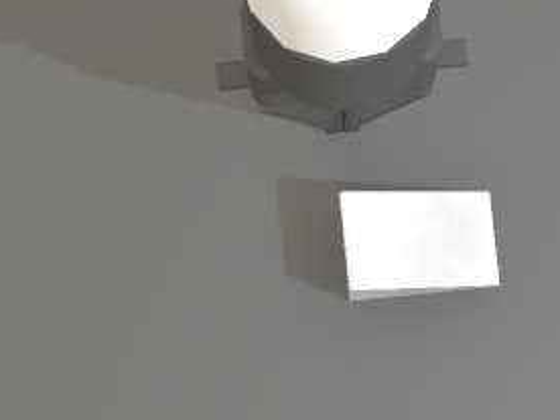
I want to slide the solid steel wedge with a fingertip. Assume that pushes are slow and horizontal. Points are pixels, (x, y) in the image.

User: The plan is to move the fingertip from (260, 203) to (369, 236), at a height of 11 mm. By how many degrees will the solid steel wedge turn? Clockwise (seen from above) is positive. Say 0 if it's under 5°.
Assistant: 0
